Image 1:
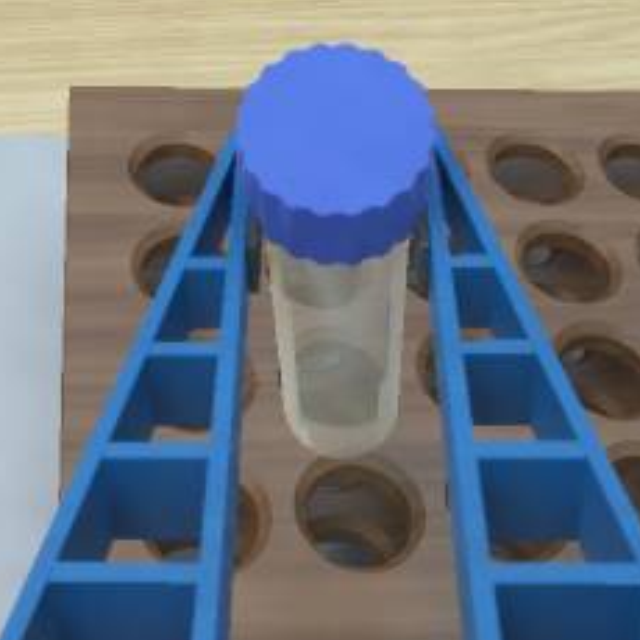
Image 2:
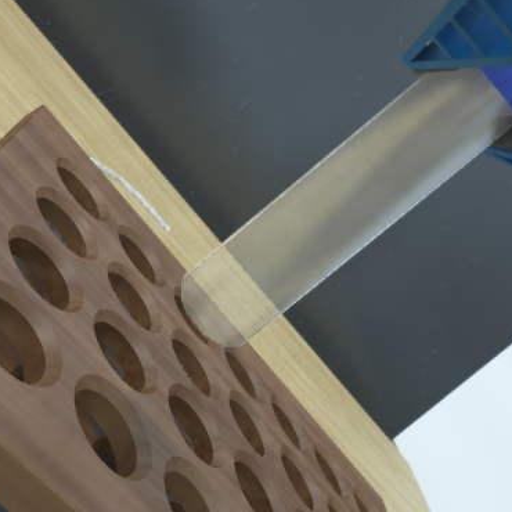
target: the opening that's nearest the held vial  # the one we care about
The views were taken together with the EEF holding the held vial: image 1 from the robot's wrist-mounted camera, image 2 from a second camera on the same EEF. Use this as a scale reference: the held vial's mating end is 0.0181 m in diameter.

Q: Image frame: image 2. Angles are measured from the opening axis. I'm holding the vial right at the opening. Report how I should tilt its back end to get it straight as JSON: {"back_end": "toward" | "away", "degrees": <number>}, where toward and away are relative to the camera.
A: {"back_end": "away", "degrees": 16.7}
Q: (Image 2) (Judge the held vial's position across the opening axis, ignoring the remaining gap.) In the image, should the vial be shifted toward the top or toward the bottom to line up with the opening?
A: Toward the bottom
